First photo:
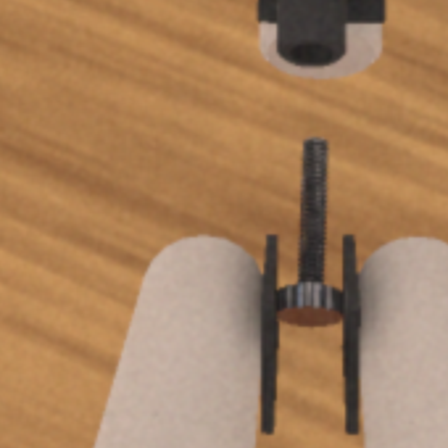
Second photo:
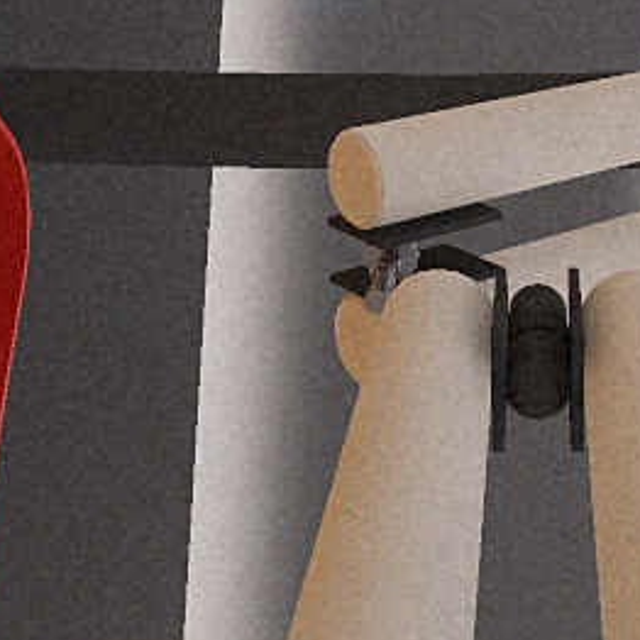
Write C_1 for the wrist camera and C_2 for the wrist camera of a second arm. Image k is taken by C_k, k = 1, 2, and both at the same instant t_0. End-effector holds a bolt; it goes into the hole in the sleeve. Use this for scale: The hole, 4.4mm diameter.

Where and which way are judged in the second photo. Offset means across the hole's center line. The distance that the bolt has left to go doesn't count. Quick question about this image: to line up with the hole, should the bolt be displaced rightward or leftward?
It should be displaced rightward.
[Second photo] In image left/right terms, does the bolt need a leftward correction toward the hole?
No
